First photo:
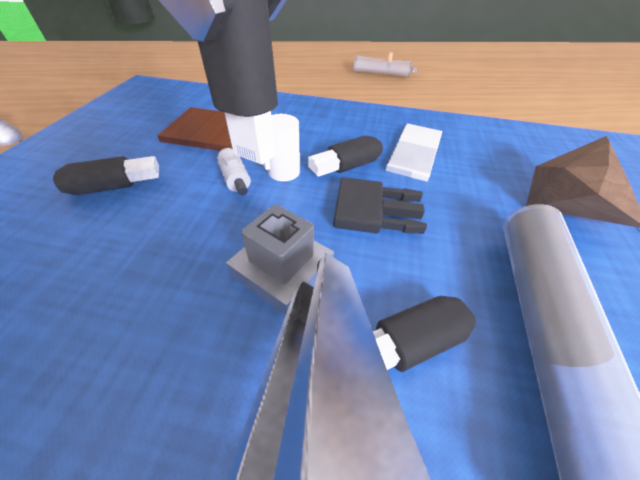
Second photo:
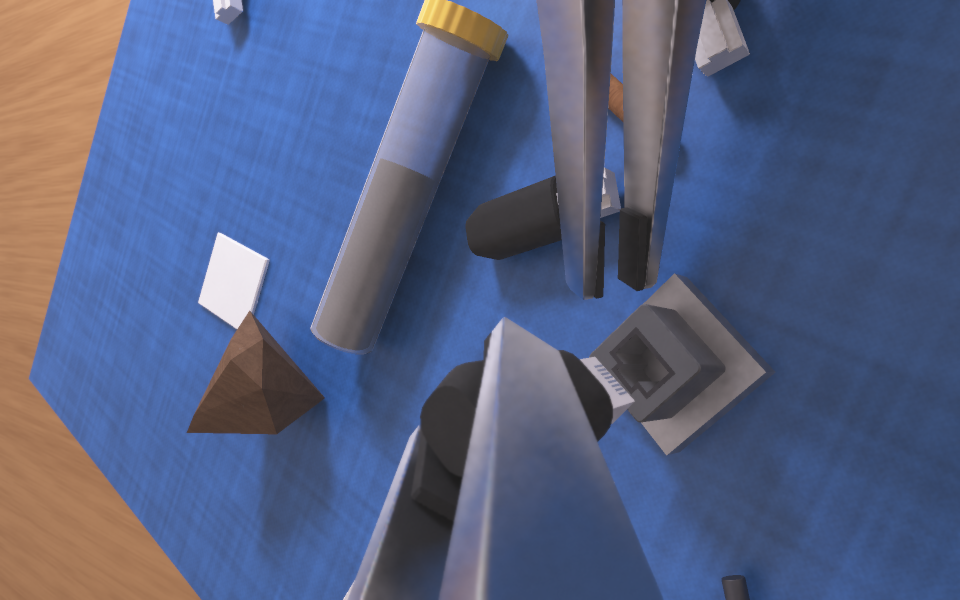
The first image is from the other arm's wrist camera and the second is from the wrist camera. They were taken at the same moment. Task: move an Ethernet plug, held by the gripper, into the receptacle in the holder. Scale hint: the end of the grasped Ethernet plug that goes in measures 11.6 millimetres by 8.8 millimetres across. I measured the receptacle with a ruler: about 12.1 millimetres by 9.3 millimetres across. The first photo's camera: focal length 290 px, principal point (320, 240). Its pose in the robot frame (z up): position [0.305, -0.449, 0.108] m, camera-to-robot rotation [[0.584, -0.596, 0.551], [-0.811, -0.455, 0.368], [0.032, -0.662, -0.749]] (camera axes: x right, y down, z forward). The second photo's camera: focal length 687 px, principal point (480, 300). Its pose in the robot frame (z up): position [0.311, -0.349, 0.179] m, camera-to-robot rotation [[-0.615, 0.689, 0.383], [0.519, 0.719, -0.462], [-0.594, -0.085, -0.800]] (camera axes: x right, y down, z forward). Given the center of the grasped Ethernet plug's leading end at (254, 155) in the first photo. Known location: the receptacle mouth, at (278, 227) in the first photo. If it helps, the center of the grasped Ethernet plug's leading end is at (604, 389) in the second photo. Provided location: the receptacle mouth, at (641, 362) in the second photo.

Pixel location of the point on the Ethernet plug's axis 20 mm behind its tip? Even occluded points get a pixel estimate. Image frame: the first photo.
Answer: (242, 86)

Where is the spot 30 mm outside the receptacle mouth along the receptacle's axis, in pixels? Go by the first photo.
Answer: (270, 159)

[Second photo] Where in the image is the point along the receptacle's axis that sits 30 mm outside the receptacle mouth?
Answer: (579, 361)

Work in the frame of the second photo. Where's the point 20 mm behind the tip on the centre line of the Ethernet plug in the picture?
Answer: (554, 403)

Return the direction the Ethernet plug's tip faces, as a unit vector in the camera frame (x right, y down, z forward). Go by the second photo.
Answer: [0.58, -0.01, 0.82]

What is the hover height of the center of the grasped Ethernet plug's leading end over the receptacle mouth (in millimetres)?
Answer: 28

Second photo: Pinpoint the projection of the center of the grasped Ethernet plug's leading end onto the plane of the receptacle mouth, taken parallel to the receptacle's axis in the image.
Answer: (659, 387)

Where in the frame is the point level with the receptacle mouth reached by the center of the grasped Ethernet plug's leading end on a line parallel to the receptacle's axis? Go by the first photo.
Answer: (264, 219)

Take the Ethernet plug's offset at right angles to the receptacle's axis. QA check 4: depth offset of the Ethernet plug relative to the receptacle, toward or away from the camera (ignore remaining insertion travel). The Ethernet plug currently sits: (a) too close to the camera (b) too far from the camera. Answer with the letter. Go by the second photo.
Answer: a

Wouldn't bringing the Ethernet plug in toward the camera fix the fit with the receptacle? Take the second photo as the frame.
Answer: No

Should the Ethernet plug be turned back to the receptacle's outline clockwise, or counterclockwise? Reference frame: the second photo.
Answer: clockwise

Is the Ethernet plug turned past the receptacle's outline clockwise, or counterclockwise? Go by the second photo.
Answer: counterclockwise

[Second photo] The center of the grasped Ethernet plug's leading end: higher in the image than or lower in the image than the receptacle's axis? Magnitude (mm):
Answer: 6 mm lower

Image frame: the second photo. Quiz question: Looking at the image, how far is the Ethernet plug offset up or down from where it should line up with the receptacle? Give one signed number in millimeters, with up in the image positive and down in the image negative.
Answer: -6 mm

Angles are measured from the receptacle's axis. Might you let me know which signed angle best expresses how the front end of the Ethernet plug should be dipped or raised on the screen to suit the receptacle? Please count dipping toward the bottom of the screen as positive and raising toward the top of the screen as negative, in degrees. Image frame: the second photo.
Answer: +6°

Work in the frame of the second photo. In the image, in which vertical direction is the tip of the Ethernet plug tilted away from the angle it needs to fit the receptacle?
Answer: Up

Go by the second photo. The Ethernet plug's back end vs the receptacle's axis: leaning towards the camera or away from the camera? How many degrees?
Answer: 1° towards
